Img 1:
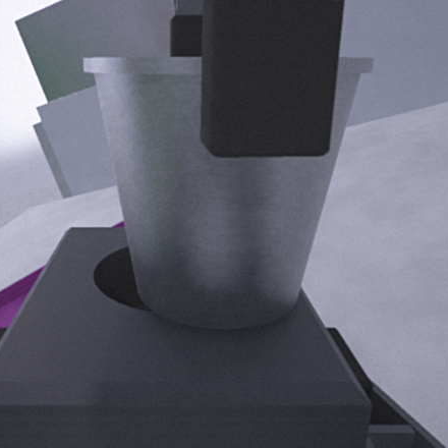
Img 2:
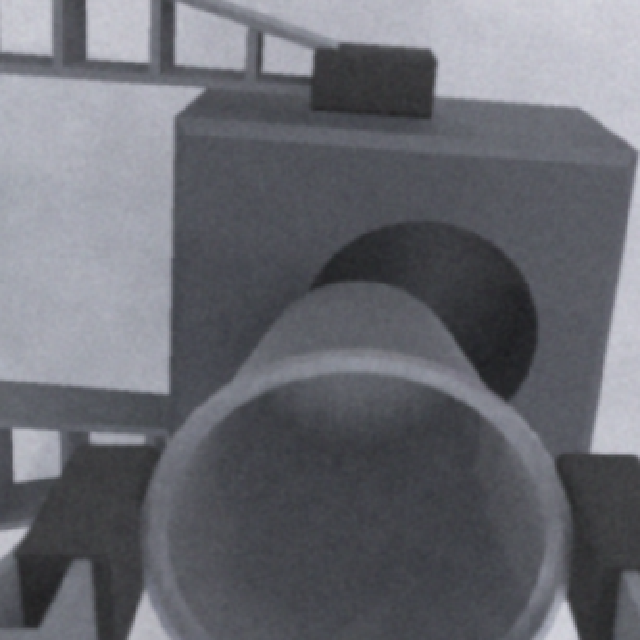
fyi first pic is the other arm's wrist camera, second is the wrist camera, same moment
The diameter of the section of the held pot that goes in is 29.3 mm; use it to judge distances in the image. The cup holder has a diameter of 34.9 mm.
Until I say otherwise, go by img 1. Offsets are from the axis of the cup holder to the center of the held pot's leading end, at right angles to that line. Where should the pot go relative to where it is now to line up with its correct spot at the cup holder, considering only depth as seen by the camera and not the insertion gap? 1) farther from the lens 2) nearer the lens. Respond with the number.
1
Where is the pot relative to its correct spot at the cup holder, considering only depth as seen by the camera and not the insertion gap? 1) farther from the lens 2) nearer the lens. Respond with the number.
2
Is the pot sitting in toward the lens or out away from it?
in
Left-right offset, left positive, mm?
-7.3 mm
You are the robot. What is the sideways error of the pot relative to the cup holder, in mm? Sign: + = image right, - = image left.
+7.3 mm
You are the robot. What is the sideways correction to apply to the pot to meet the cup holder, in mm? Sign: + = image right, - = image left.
-7.3 mm
